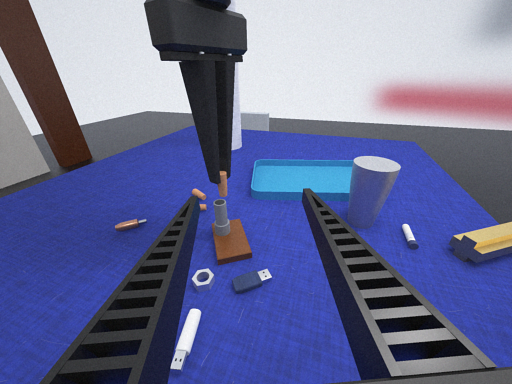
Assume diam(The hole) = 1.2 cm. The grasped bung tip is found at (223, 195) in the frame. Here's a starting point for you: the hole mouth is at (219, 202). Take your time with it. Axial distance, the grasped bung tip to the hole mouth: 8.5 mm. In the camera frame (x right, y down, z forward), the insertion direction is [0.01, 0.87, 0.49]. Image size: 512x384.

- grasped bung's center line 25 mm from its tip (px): (221, 176)
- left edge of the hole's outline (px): (214, 202)
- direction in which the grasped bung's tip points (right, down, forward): [0.01, 0.87, 0.50]
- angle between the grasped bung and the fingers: 0°
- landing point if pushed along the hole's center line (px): (223, 201)

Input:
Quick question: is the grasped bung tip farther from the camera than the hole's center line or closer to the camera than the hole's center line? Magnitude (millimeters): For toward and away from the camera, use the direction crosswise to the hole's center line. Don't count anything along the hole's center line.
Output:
Can't tell exactly from this view: somewhere between 3.0 mm closer and 7.0 mm farther. A closer look or another angle would help.

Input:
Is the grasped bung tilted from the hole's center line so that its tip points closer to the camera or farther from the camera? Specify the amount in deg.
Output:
0°

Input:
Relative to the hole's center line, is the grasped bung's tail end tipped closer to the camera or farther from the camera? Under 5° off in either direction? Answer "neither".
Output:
neither
